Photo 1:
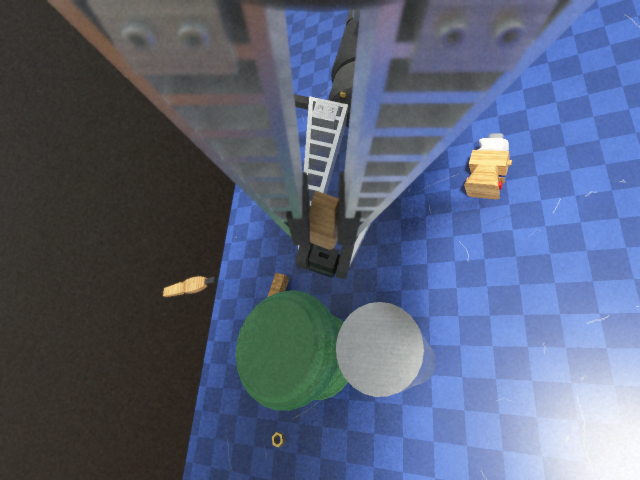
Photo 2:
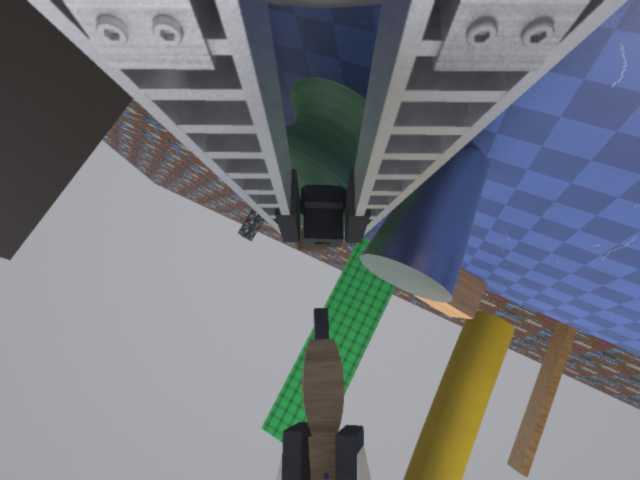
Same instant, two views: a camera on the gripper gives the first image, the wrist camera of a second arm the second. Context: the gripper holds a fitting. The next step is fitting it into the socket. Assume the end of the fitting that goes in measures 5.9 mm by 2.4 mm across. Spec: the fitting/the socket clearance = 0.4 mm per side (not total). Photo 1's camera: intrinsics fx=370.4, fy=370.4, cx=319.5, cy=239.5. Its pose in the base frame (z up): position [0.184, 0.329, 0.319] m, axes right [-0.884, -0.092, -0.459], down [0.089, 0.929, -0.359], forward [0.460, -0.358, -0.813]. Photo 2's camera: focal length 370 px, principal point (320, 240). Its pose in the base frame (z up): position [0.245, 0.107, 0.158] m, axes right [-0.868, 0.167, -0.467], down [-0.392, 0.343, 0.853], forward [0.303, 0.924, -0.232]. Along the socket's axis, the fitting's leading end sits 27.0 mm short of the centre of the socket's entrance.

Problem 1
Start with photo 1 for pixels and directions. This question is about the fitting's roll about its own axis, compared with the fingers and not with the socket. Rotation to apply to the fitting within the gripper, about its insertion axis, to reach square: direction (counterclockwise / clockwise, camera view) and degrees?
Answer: counterclockwise, 22°
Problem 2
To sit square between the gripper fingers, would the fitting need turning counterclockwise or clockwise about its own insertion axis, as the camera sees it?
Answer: Counterclockwise
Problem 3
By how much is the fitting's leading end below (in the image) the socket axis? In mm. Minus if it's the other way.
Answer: 3
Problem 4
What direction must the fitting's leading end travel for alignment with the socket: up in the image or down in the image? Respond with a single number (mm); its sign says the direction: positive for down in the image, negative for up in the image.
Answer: -3
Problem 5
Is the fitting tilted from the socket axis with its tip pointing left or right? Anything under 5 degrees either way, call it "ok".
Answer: ok
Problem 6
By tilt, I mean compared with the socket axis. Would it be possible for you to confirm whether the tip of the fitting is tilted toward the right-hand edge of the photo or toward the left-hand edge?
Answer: It is tilted toward the left-hand edge.
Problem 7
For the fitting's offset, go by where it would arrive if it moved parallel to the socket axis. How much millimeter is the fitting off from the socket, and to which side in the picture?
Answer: 1 mm to the left
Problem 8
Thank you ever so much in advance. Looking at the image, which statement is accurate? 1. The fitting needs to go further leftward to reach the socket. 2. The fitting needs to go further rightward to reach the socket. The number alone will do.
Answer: 2
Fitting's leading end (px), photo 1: (321, 248)
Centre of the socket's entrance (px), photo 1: (323, 255)
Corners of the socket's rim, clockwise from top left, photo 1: (319, 251), (329, 254), (327, 259), (318, 256)
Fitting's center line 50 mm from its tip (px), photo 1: (323, 219)
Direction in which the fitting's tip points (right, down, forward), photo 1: [-0.02, 0.27, 0.96]
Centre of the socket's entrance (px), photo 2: (322, 243)
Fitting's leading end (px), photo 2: (320, 308)
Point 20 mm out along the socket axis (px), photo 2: (321, 290)
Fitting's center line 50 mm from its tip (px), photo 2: (324, 443)
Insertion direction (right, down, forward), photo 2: [0.01, -0.96, 0.27]
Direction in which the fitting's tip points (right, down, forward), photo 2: [-0.02, -0.96, 0.26]
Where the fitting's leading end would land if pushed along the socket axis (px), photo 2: (321, 244)
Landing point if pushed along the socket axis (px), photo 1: (322, 259)
